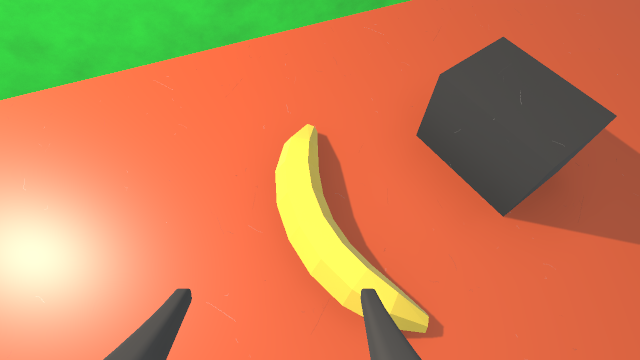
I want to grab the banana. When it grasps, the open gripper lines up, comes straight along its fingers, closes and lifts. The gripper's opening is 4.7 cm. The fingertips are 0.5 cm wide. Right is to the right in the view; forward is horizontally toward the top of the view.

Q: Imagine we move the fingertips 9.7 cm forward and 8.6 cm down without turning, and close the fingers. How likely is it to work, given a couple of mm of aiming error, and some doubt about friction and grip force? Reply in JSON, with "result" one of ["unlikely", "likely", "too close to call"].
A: {"result": "too close to call"}
